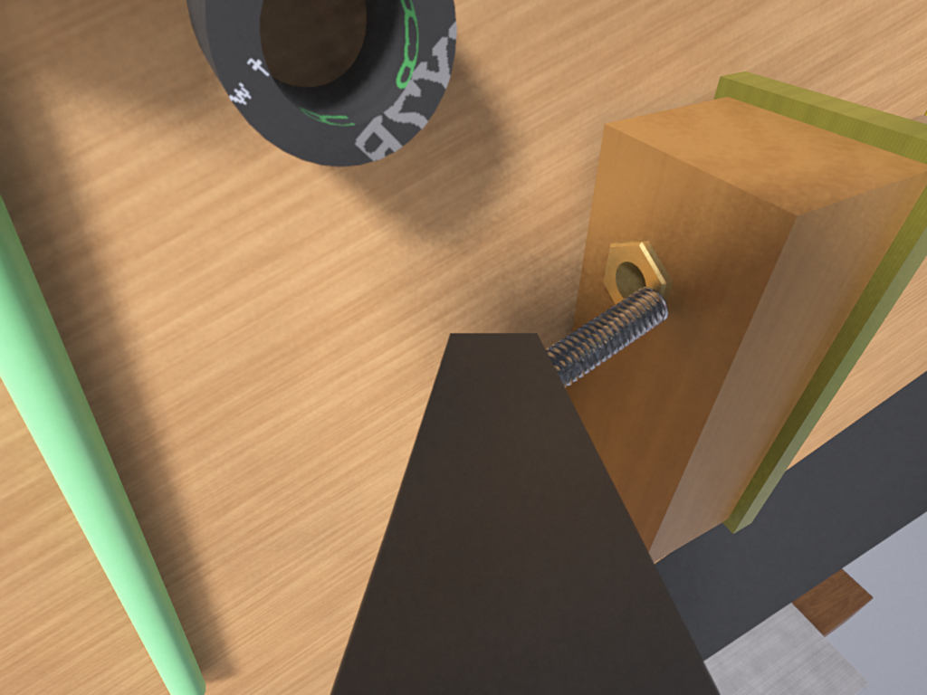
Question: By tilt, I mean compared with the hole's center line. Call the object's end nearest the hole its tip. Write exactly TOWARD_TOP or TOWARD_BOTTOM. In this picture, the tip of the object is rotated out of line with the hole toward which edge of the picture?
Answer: TOWARD_TOP
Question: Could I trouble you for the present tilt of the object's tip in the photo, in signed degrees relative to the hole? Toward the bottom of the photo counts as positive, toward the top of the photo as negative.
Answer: -11°
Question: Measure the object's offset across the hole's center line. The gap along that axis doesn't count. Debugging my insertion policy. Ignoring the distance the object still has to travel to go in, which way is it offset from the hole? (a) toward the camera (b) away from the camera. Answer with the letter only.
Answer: a
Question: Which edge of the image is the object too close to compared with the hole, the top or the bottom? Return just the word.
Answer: bottom
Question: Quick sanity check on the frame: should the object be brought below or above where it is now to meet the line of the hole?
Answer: Above
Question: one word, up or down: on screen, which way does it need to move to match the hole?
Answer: up
